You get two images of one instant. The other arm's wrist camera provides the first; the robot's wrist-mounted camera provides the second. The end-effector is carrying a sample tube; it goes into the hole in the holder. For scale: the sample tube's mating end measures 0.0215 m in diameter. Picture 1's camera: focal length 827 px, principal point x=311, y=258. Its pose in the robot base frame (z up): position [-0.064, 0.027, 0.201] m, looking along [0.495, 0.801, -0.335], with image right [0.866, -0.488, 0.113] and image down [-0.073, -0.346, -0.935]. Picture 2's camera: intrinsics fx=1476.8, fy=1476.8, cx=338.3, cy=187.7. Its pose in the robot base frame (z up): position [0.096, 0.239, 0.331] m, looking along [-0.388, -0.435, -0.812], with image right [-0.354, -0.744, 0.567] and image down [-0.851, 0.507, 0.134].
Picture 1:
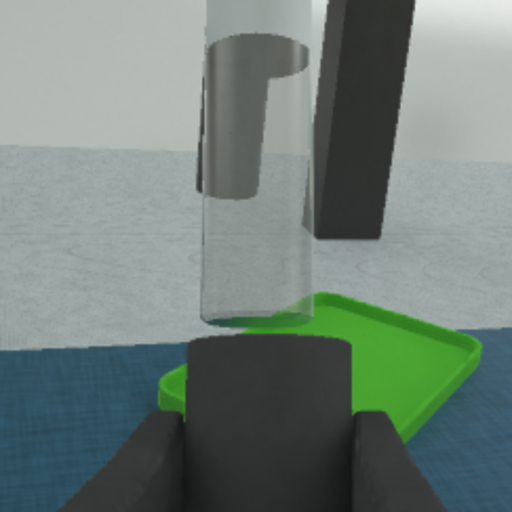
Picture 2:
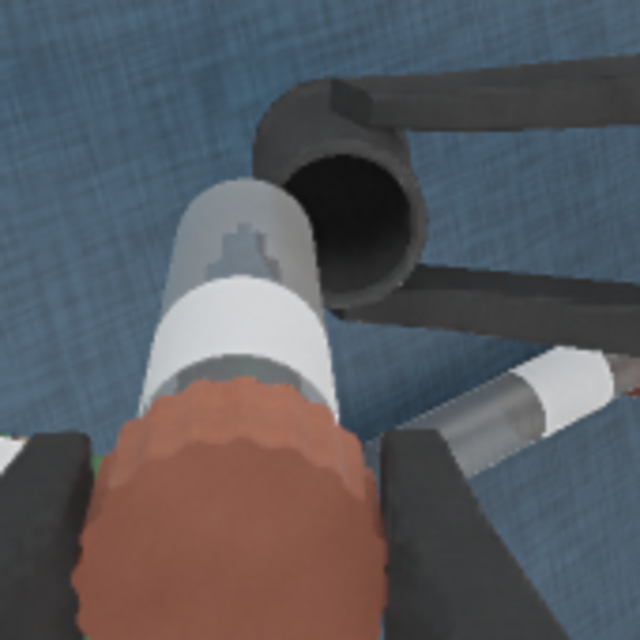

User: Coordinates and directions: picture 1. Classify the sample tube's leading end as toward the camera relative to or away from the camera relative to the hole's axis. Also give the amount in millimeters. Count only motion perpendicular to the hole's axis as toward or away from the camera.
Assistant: away, 15.3 mm

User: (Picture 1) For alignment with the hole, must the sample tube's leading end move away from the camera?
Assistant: no

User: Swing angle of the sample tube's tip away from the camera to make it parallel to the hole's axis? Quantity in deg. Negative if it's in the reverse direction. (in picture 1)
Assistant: -1

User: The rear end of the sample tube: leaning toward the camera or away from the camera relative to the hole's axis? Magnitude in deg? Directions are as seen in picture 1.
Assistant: toward, 1°
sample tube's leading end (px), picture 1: x=256, y=323
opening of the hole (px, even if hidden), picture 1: x=269, y=343
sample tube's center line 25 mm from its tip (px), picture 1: x=257, y=196
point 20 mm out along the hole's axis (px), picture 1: x=271, y=229
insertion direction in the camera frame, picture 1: [0.00, 0.98, -0.21]
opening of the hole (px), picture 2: x=341, y=225
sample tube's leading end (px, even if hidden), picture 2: x=244, y=244
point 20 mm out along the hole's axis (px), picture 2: x=347, y=259
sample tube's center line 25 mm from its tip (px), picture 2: x=243, y=291
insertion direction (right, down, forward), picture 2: [-0.04, -0.22, 0.97]
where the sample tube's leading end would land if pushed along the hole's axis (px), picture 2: x=245, y=235
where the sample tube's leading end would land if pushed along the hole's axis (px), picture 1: x=256, y=351
